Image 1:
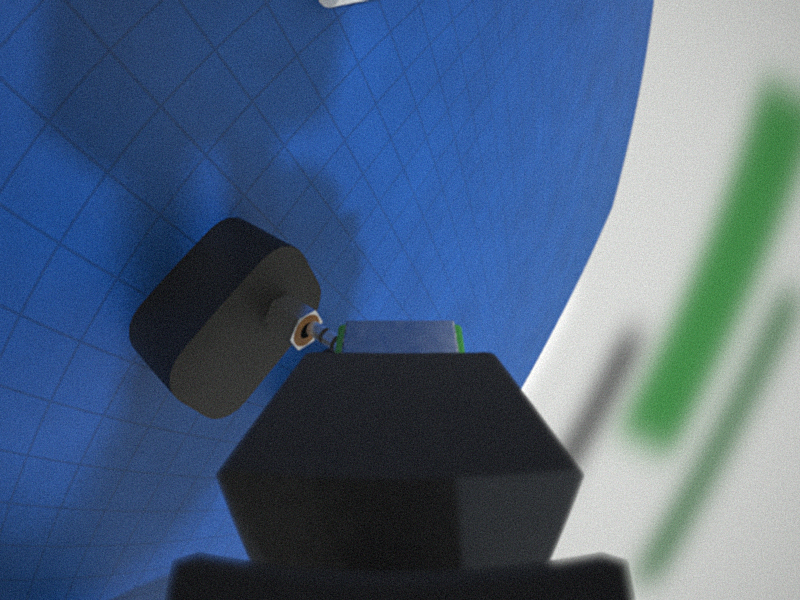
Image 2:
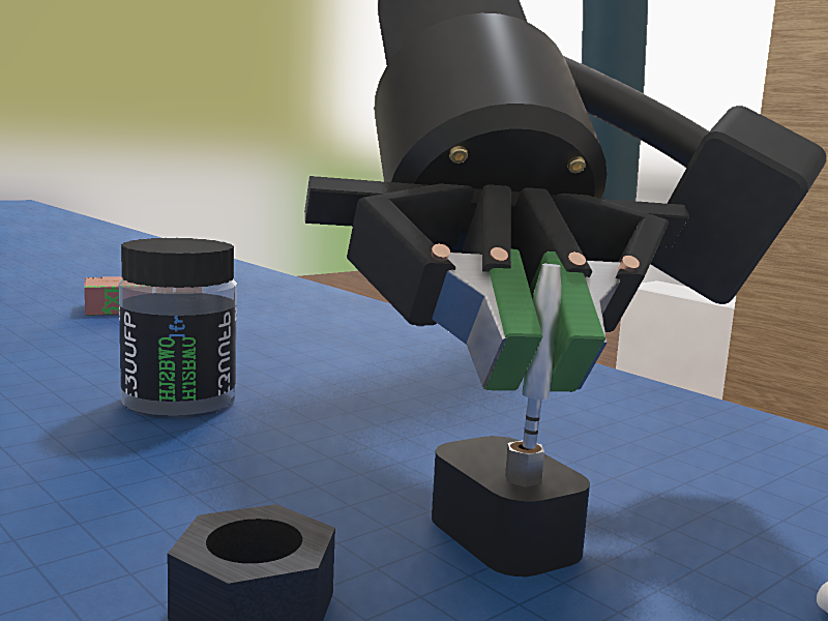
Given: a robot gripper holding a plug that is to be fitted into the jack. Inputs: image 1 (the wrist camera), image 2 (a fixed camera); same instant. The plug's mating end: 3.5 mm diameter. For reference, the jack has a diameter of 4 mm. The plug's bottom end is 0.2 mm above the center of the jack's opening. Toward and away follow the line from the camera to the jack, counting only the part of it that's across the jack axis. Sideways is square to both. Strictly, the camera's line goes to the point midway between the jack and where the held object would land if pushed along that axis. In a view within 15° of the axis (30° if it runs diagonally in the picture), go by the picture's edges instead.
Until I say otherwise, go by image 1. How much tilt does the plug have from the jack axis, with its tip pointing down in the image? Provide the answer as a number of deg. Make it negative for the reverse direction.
1
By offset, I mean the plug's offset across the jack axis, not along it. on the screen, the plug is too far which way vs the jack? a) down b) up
b
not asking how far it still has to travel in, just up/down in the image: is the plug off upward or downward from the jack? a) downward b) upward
b
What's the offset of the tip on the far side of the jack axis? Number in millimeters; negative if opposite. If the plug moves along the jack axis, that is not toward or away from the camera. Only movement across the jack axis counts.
0
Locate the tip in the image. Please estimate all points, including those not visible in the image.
(310, 326)
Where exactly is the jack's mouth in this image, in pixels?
(306, 330)
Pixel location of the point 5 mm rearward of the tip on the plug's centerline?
(326, 336)
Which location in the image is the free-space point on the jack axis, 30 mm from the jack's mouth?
(417, 401)
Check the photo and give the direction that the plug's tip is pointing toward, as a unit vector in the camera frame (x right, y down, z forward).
[-0.80, -0.40, 0.44]
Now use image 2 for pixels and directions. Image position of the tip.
(529, 448)
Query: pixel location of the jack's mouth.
(525, 447)
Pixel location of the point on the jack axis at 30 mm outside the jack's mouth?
(535, 332)
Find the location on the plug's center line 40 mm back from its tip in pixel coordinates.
(547, 293)
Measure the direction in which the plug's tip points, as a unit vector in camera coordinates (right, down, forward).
[-0.09, 0.98, 0.20]
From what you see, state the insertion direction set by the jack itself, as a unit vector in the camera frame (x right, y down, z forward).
[-0.05, 0.98, 0.21]
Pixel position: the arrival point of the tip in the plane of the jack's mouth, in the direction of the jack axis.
(529, 448)
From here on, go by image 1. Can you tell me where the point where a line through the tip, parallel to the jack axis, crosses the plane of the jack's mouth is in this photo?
(309, 326)
